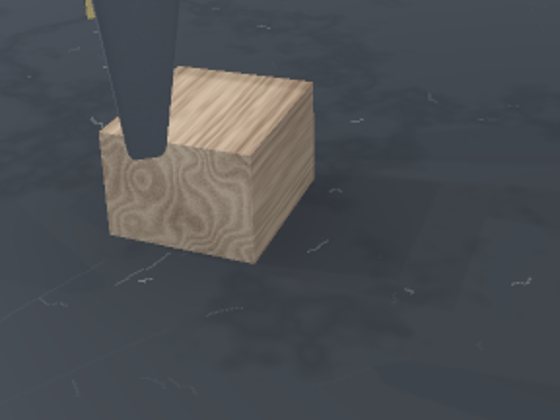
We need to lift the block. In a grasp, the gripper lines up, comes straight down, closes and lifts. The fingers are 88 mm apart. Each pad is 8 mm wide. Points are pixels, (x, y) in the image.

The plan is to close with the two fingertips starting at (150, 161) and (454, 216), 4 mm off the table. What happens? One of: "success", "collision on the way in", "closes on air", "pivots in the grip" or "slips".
success
